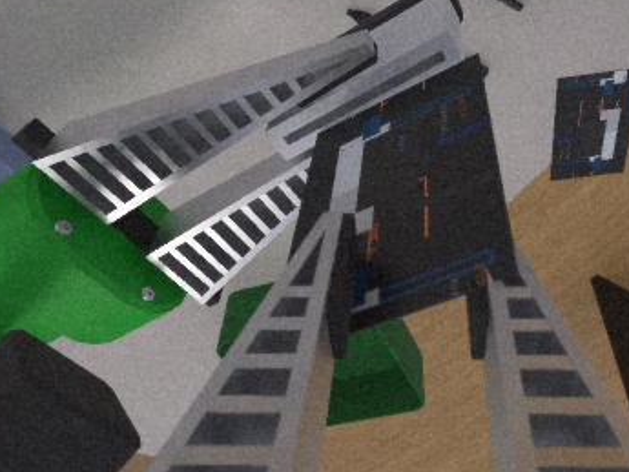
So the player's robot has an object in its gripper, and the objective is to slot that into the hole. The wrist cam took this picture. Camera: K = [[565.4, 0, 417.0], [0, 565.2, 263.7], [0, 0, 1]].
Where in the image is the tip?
(394, 96)
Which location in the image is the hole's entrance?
(360, 100)
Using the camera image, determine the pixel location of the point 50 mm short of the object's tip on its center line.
(387, 202)
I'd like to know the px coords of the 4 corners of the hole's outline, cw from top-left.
(282, 137), (441, 50), (446, 59), (288, 145)
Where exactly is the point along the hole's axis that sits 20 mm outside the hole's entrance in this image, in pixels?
(354, 135)
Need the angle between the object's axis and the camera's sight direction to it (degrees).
28.0°
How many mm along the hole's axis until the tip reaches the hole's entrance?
1 mm
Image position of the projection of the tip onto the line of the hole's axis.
(359, 103)
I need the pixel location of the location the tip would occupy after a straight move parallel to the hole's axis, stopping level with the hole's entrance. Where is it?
(394, 94)
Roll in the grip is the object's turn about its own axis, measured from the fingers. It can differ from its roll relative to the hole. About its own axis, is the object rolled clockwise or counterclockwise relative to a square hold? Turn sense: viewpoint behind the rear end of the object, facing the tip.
counterclockwise
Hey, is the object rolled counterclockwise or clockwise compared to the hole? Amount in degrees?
clockwise, 1.3°
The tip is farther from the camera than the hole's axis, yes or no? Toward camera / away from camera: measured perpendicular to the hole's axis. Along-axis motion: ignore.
no
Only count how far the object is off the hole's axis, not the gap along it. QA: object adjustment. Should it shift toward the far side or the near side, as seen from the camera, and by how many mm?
Far side, 4 mm
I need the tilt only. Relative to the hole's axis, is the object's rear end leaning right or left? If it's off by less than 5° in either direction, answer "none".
none
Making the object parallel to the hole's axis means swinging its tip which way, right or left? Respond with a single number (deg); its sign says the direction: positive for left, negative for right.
-0.4
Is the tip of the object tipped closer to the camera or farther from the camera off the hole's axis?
closer
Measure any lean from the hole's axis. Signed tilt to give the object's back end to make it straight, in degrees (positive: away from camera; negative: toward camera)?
-1.7°
